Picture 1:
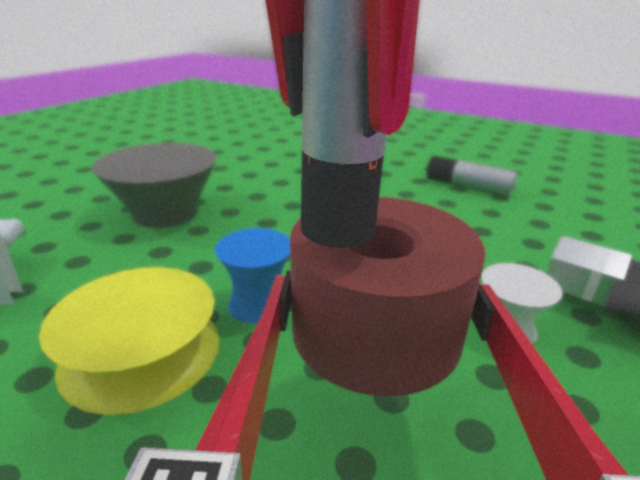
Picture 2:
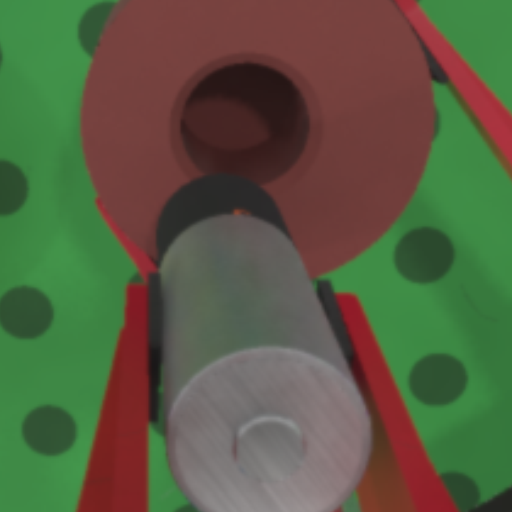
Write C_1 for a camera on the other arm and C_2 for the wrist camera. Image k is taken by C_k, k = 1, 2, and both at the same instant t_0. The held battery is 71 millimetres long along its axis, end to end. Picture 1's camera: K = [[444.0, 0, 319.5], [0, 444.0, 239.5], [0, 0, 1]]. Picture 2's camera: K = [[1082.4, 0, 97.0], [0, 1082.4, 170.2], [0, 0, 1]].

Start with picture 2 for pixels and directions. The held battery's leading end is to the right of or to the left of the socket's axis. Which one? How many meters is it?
0.008 m left
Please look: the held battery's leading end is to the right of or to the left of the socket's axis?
left
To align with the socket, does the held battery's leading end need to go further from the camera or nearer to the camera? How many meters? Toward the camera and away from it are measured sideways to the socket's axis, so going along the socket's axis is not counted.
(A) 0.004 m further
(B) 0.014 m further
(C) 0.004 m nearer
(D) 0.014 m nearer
D
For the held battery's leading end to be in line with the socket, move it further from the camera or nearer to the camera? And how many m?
0.014 m nearer
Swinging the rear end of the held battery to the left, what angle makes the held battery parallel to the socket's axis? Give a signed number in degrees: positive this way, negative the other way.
1
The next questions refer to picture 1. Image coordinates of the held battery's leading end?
(337, 229)
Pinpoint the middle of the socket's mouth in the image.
(379, 236)
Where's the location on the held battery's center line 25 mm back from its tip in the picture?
(343, 142)
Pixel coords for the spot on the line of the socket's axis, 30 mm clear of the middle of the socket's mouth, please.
(388, 141)
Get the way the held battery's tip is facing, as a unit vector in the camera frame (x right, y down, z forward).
[-0.04, 0.86, 0.51]
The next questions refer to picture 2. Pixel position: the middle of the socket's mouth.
(245, 128)
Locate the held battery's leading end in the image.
(220, 234)
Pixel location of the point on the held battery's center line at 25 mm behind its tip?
(232, 288)
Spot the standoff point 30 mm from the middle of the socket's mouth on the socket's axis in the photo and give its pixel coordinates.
(262, 177)
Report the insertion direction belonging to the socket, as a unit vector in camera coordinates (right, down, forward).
[0.05, -0.26, 0.96]
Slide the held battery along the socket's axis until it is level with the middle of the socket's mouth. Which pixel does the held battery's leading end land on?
(217, 220)
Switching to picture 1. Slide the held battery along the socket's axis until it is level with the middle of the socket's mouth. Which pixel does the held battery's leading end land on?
(336, 252)
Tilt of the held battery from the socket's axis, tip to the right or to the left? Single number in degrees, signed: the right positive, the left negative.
-1
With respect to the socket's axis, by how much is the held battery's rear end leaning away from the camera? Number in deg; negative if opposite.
0
